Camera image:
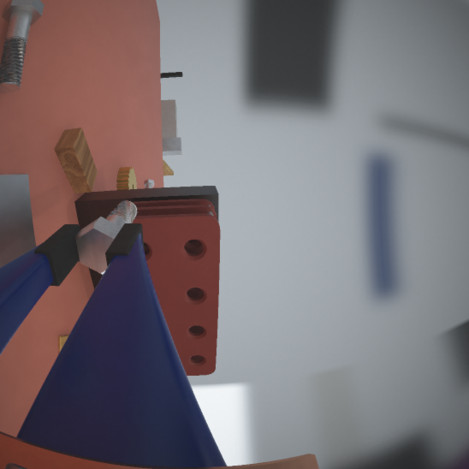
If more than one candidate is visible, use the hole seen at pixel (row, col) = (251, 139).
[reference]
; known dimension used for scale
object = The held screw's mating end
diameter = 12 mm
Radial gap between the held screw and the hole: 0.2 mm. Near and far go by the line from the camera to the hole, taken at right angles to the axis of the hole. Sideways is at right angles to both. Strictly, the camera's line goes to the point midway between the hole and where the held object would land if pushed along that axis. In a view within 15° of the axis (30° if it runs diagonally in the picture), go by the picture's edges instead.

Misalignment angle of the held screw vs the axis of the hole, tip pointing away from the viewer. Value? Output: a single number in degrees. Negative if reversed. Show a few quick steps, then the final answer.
If it were straight, the held screw would be seen about 24° from end-on
It's seen about 22° from end-on
Its rear end leans 24 - 22 = 2° toward the viewer, so its tip points away from the viewer
Answer: 2
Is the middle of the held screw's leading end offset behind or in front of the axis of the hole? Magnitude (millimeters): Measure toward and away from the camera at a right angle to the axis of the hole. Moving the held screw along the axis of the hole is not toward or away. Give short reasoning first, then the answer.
Tip at (127, 210), hole at (139, 251)
Gap along the axis ≈ 13.0 mm
Pushed straight in, it lands at (131, 203)
Its miss has a component of 40.9 px toward the viewer
Scale that way ≈ 1.44 px/mm
Offset = 40.9 / 1.44 = 28.4 mm
Answer: In front, 28.4 mm
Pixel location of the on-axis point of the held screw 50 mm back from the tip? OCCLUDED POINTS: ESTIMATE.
(99, 248)
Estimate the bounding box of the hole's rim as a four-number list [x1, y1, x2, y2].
[130, 242, 149, 259]
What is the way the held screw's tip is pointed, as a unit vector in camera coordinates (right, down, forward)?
[0.01, -0.35, 0.94]
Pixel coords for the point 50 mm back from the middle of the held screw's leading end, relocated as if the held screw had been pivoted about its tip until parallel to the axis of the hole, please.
(101, 254)
